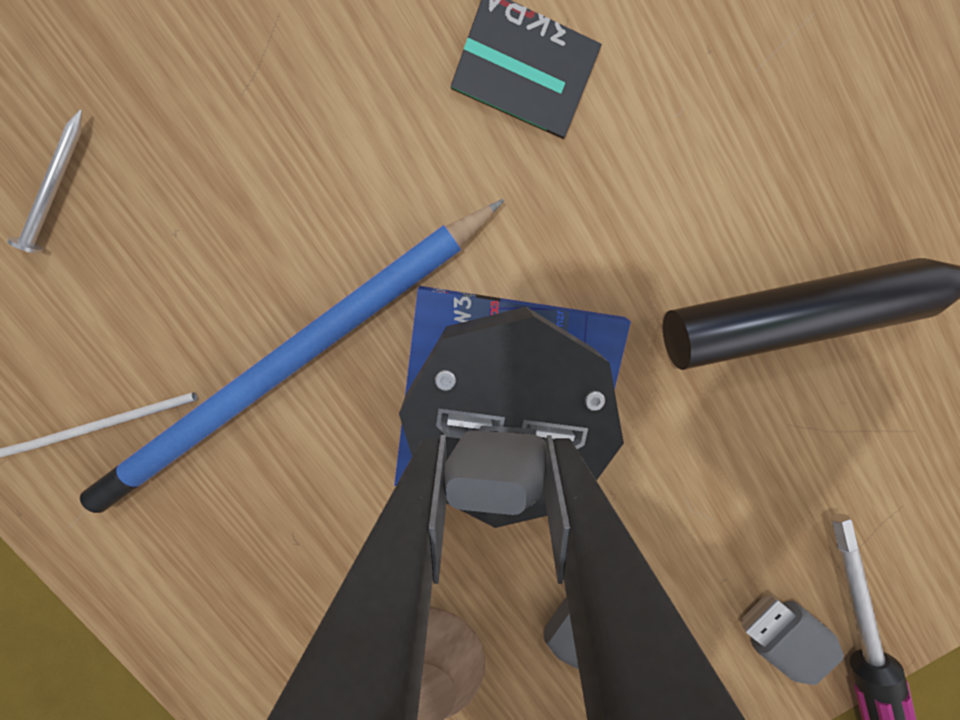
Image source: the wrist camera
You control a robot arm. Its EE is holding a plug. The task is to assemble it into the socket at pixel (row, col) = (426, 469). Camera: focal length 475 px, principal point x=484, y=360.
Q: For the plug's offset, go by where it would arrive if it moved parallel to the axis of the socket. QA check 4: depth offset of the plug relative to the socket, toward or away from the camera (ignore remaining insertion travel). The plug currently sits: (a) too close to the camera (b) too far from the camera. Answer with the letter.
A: b

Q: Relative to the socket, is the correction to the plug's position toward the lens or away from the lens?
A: Toward the lens

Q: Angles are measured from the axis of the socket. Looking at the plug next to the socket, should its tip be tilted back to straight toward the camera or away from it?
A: Its tip should be tilted back toward the camera.

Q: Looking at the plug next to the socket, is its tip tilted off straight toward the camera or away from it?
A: Its tip is tilted off away from the camera.

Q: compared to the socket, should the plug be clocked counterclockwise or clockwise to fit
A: clockwise

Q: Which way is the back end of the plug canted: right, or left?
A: It's canted left.

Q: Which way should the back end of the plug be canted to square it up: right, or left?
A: It should be canted right.

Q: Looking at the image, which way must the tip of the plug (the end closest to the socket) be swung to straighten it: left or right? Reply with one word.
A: left

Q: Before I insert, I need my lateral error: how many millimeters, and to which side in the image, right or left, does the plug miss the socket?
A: 9.4 mm, right
